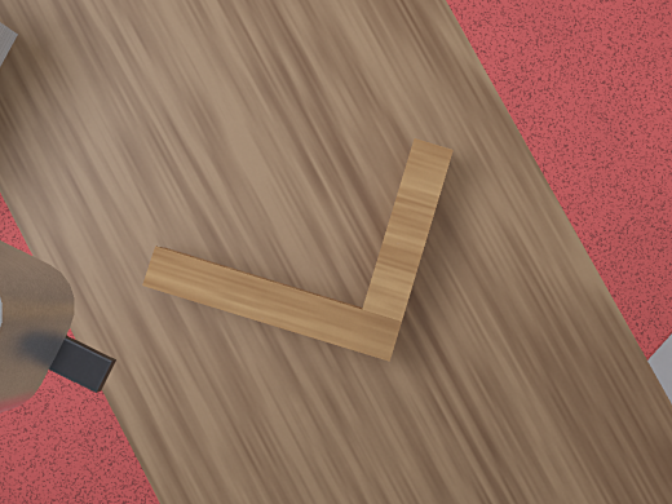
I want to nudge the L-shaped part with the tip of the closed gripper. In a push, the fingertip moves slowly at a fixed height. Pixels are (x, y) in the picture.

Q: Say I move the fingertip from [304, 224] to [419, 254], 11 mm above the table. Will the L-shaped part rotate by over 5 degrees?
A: Yes.
